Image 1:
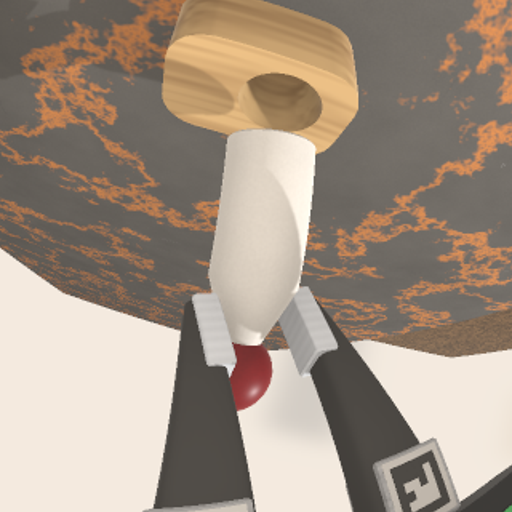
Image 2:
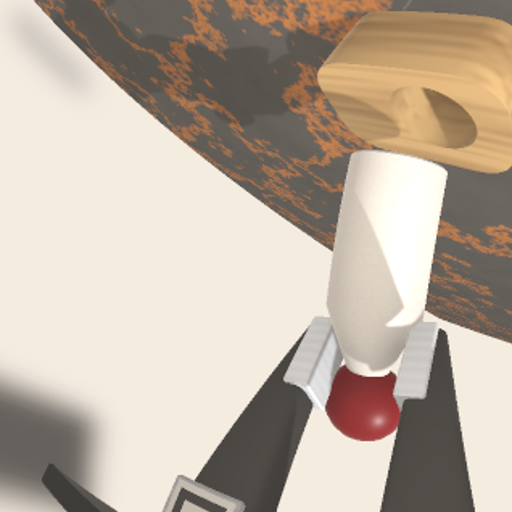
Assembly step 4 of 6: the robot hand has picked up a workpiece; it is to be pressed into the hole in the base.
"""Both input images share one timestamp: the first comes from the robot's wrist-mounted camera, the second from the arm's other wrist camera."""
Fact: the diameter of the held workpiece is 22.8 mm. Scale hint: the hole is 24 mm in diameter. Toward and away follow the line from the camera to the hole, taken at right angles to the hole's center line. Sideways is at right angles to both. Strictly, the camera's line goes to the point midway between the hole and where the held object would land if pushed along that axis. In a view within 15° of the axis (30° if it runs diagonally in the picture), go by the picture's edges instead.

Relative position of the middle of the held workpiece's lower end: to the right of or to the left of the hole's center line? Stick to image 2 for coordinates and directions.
Left
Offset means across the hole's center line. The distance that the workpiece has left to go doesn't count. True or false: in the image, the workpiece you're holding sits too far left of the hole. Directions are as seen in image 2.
True
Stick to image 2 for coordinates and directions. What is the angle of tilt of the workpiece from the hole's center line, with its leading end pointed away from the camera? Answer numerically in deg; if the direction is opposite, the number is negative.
-12
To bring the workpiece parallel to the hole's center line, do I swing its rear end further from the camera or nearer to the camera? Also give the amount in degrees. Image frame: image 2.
Nearer, 12°
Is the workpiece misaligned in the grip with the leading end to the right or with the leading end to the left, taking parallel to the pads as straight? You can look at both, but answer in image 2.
Right
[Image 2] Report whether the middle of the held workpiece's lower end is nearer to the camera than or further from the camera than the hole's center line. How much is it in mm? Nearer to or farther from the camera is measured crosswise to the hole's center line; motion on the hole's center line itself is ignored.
Nearer, 0.2 mm
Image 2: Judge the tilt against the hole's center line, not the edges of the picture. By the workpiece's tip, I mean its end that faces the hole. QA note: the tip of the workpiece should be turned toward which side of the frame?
Right
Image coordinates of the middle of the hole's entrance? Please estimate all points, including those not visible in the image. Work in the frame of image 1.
x=279, y=104
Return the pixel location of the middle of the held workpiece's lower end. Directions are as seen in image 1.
x=271, y=142
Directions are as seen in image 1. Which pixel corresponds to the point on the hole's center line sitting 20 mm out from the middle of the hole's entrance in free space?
x=273, y=166
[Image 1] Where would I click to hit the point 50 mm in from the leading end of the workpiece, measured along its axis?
x=239, y=343
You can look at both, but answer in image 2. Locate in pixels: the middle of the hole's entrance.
x=431, y=119
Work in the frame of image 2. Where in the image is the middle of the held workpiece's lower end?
x=399, y=163
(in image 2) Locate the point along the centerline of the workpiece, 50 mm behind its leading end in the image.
x=367, y=373
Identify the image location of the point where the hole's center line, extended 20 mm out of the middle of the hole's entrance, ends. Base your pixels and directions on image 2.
x=396, y=187
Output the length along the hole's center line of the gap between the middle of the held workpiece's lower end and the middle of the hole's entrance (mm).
14.4 mm
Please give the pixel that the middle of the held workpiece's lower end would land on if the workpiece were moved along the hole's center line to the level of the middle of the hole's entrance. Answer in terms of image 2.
x=424, y=115
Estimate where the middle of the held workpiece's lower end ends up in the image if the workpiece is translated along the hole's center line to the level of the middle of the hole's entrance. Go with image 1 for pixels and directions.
x=275, y=100
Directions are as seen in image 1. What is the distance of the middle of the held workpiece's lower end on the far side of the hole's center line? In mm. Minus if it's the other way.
-1.6
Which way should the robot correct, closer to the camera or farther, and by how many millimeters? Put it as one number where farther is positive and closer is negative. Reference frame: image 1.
+1.6 mm
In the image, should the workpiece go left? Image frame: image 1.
No
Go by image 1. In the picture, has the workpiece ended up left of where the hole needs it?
Yes
